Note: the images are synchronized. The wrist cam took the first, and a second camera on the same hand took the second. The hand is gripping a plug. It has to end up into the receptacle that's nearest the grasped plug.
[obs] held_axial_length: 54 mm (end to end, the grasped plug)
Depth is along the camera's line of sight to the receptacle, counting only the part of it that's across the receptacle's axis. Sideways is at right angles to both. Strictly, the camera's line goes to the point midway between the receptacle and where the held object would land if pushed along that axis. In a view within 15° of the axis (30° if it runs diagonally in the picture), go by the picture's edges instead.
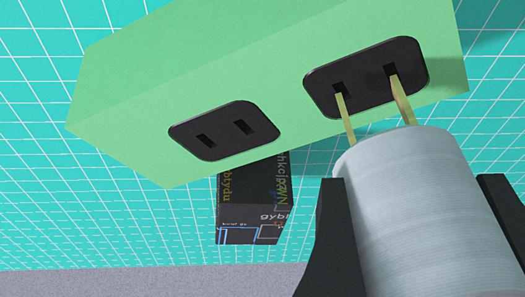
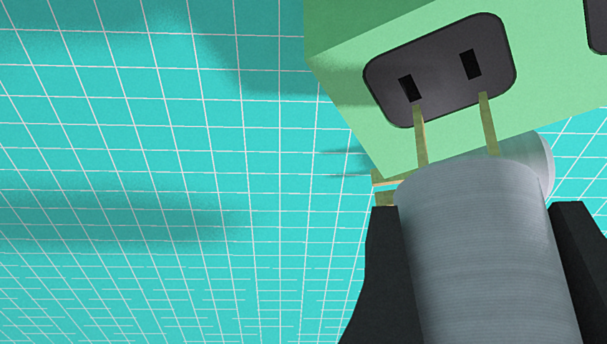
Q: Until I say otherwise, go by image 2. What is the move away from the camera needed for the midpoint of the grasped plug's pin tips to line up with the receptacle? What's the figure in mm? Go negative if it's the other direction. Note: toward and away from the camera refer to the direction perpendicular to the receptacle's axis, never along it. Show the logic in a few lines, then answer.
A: Image 2: leading end at (449, 107), receptacle at (439, 77)
Image 1: leading end at (366, 92), receptacle at (366, 82)
Let g be the gap along the axis, d the offset away from image 2's camera, and s the offset to the right in image 2
s ≈ 0.2 mm
In image 2 it looks 6.5 mm out along the axis: 0.67 g + 0.74 d = 6.5
In image 1 it looks 2.2 mm out along the axis: 0.77 g - 0.64 d + 0.04 s = 2.2
Solving: g = 5.8 mm, d = 3.5 mm
Final answer: -3.5
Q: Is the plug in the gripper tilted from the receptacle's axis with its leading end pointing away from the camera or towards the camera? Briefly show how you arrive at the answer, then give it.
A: If it were straight, the plug would be seen about 45° from end-on
It's seen about 49° from end-on
Its back end leans 49 - 45 = 4° away from the camera, so its leading end points towards the camera
Final answer: Towards
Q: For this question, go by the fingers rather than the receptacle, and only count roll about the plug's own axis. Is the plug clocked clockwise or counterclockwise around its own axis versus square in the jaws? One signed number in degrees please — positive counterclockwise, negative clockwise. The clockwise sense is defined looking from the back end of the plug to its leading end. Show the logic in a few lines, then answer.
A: Across its leading end, its midline runs from (414, 114) to (486, 100)
Square in the fingers, that would run from (414, 106) to (485, 108)
So it's rolled about 20° counterclockwise
Final answer: 20
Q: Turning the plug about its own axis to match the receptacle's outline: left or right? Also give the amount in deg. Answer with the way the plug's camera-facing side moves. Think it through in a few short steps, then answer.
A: Across its leading end, its midline runs from (414, 114) to (486, 100)
Matched to the receptacle, that would run from (415, 117) to (485, 96)
So it's rolled about 9° right
Final answer: Left, 9°
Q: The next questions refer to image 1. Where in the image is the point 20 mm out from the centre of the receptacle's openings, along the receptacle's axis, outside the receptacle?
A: (382, 150)
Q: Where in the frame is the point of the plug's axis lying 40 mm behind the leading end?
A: (425, 251)
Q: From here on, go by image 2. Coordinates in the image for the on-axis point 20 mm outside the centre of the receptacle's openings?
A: (460, 149)
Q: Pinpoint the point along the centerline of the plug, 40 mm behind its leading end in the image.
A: (480, 299)
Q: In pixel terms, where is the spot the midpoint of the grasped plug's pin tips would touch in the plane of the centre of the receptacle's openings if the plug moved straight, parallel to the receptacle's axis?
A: (444, 88)
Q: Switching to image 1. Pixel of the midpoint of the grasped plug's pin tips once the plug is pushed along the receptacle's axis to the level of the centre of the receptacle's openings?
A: (362, 74)
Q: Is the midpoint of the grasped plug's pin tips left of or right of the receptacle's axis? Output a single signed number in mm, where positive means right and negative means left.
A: -0.4
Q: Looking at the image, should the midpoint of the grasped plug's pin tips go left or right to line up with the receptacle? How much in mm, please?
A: Right, 0.4 mm
